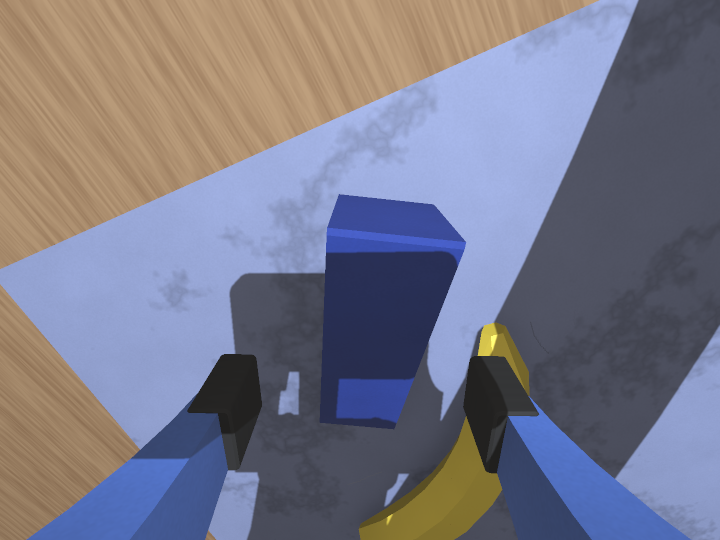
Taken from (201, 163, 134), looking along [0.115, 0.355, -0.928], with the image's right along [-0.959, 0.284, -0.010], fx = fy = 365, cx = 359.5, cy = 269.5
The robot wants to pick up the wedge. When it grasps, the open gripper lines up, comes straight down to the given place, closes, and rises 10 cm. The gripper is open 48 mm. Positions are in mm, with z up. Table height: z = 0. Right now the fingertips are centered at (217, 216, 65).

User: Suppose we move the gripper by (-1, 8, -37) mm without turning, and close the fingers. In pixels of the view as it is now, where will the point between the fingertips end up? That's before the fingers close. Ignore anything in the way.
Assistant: (371, 329)

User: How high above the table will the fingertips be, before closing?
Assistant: 28 mm

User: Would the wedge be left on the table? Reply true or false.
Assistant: false
